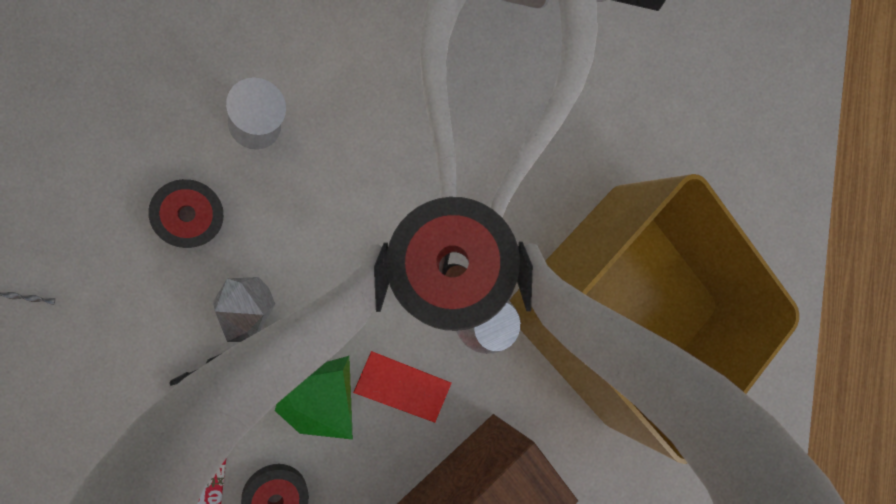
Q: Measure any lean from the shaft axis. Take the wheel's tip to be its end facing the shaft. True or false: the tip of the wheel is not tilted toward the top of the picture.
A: True
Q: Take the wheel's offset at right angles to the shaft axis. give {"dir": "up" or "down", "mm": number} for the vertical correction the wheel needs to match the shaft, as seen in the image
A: {"dir": "down", "mm": 2}
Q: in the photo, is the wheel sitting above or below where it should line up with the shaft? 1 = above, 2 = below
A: 1
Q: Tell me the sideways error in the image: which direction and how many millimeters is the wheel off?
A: Left, 1 mm
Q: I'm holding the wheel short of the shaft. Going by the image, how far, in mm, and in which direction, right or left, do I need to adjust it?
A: 1 mm, right
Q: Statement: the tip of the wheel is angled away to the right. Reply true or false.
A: true
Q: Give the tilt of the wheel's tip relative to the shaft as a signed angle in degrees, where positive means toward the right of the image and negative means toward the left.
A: +4°
